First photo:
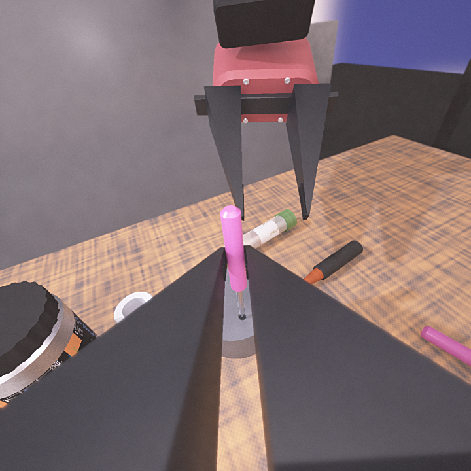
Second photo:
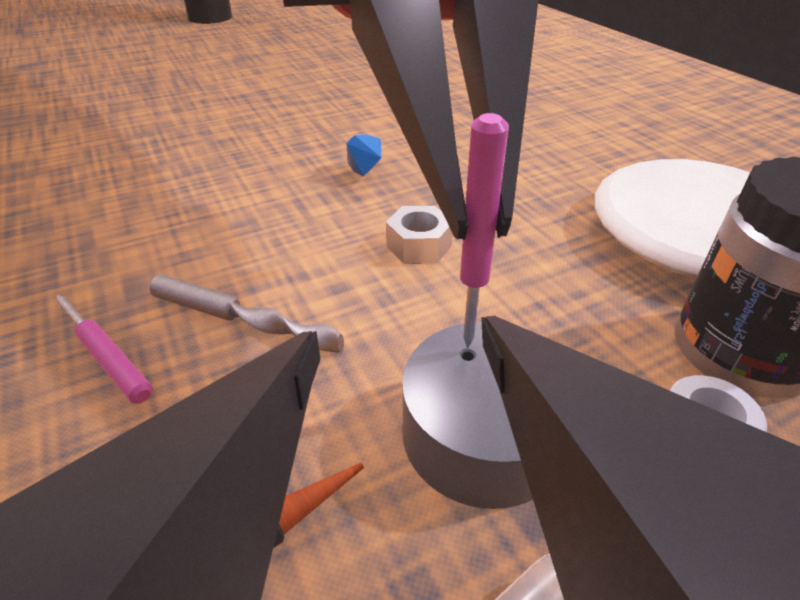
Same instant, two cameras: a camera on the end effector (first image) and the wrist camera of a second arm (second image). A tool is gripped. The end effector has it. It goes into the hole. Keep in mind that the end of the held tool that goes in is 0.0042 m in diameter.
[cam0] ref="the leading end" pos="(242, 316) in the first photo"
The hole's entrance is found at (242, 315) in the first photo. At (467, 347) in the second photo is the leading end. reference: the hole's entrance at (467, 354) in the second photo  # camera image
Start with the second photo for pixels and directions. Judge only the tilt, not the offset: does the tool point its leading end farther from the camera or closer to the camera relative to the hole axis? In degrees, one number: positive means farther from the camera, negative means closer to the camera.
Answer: +2
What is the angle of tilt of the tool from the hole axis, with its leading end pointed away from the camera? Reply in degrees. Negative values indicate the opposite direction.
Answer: +2
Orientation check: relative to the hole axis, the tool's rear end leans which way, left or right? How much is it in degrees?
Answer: Left, 1 degree
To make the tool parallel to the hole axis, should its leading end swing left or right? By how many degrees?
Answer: Left, 1 degree
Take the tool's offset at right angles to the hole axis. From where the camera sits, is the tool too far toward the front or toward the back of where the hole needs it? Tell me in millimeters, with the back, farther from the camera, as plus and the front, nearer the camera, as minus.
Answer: +2 mm
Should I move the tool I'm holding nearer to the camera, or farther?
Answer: I should move it nearer.
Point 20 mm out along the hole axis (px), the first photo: (240, 300)
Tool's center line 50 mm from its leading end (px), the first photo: (236, 268)
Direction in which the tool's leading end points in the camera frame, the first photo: [0.08, 0.77, 0.63]
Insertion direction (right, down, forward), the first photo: [0.10, 0.74, 0.66]
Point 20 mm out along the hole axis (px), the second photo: (472, 315)
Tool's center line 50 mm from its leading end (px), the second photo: (478, 241)
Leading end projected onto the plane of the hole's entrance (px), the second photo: (467, 351)
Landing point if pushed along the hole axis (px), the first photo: (242, 318)
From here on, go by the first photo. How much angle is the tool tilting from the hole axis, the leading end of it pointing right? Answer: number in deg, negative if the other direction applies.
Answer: -2
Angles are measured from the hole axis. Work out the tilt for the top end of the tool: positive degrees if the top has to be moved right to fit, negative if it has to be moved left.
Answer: -2°
